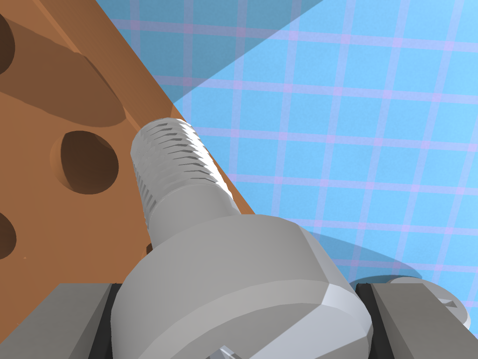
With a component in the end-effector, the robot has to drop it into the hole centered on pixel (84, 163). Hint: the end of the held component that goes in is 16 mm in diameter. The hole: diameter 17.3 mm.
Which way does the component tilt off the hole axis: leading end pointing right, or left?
Left
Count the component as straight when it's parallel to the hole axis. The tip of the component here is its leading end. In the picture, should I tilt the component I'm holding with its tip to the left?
No
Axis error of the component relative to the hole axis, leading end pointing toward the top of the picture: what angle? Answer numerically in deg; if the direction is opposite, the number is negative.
7.9
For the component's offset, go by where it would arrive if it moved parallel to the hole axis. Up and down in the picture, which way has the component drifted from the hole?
Up
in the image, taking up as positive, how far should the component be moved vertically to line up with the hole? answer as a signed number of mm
-8 mm
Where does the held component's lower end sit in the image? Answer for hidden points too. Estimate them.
(166, 149)
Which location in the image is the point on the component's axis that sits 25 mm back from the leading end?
(190, 211)
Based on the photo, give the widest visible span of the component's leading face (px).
65
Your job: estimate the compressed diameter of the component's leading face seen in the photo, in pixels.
57
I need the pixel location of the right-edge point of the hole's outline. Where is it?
(118, 163)
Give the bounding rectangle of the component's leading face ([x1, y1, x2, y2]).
[132, 119, 197, 177]
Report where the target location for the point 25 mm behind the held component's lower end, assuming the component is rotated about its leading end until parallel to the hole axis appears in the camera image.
(143, 197)
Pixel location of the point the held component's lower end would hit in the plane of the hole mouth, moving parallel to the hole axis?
(172, 134)
